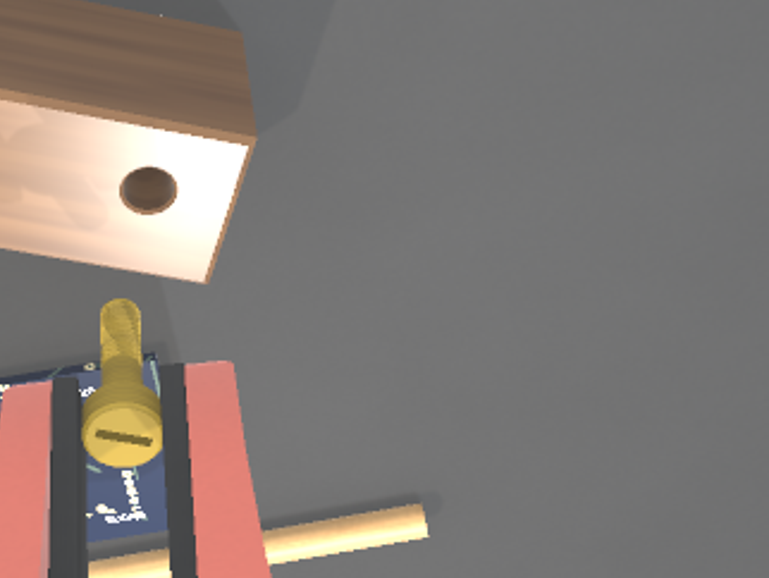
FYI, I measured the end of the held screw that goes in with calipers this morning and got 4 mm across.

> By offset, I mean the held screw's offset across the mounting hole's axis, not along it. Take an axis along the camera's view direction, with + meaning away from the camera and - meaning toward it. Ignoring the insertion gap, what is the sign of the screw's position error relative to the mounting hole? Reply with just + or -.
+
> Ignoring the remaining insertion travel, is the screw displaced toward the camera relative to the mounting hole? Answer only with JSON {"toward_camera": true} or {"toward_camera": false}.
{"toward_camera": false}
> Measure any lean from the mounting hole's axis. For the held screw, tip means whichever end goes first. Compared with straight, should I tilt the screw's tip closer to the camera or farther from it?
Closer to the camera.
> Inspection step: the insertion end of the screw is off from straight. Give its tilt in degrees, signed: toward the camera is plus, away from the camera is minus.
-2.9°
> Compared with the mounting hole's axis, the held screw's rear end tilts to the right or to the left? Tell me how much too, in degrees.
0.0°
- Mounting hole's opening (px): (148, 190)
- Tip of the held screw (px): (120, 313)
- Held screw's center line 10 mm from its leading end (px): (121, 375)
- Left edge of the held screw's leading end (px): (99, 314)
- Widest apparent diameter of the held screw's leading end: 40 px
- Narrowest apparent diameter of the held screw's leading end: 33 px
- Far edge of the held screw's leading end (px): (120, 329)
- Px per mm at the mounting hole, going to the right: 9.9
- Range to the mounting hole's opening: 18.5 cm
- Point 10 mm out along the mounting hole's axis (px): (151, 249)
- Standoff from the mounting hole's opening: 11.4 mm
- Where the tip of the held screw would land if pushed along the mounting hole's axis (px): (117, 245)
